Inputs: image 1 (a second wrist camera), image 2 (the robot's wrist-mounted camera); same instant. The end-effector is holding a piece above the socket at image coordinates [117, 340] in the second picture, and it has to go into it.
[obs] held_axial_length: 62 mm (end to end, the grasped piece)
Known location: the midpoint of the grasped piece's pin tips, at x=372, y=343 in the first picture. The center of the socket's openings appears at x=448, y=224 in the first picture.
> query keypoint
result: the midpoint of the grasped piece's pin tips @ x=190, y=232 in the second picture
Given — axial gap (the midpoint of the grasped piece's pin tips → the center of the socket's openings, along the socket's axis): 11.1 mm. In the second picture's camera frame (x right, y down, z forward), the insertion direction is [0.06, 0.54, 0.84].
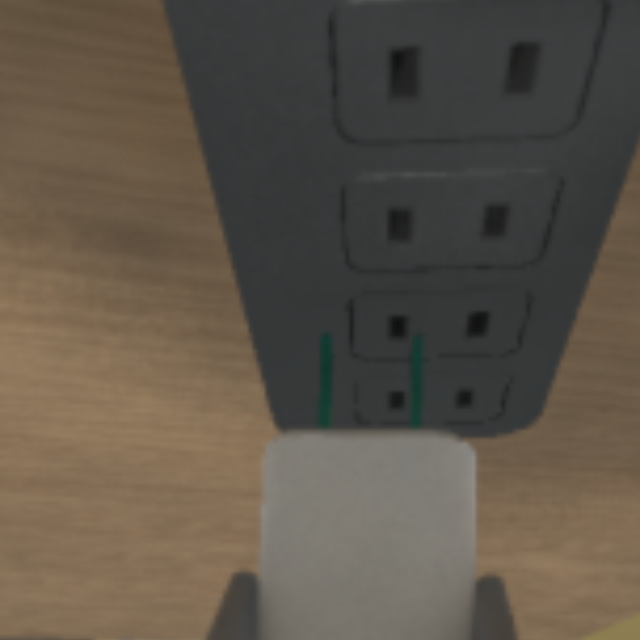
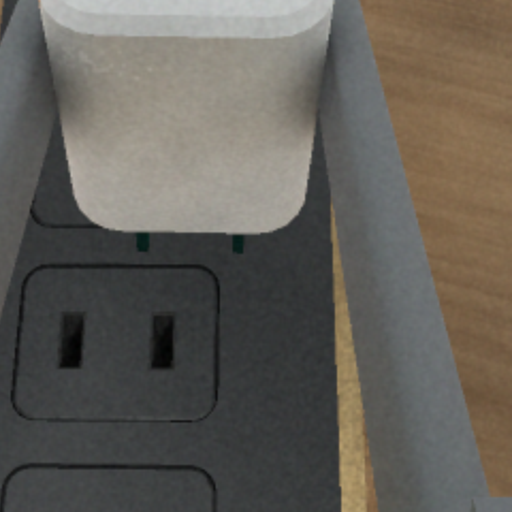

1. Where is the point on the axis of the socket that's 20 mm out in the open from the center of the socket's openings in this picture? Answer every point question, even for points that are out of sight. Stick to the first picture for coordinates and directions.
x=454, y=363
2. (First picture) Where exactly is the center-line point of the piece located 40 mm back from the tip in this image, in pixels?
x=366, y=618
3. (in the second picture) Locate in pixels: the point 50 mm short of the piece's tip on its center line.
x=187, y=27
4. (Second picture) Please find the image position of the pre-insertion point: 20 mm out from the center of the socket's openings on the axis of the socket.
x=100, y=283
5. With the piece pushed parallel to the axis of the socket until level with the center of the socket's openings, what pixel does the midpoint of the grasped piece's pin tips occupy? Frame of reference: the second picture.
x=195, y=265
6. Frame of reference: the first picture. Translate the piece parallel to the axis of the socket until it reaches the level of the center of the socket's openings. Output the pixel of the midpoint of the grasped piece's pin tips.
x=370, y=271
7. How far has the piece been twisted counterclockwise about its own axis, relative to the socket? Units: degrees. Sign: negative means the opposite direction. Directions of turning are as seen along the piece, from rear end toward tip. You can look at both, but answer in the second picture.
0.0
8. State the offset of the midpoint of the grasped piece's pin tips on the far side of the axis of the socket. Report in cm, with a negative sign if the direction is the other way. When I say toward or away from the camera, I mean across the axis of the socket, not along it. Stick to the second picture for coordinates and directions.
+0.85
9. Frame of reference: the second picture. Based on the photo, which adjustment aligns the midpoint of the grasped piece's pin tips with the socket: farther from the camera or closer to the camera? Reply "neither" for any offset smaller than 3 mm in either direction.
Closer
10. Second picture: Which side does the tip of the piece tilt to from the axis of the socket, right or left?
Left
